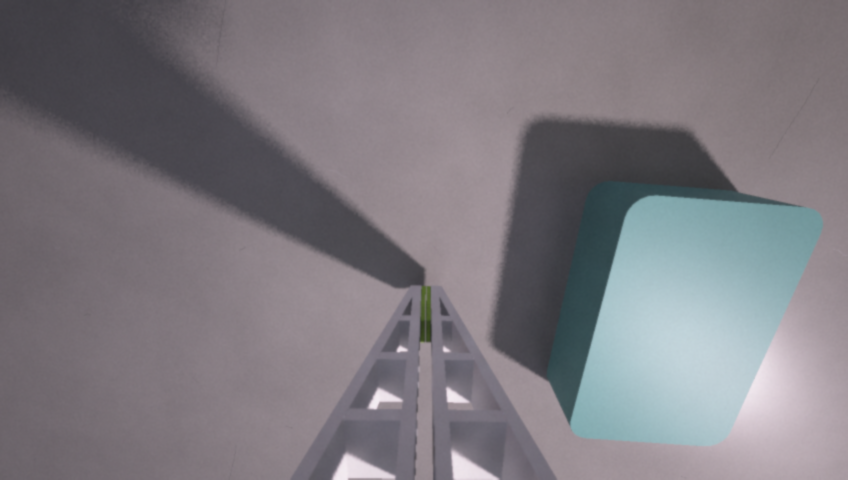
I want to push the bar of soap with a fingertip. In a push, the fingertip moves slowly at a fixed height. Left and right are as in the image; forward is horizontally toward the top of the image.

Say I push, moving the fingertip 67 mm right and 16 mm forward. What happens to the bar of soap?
It slides, and turns clockwise by about 20° (seen from above).
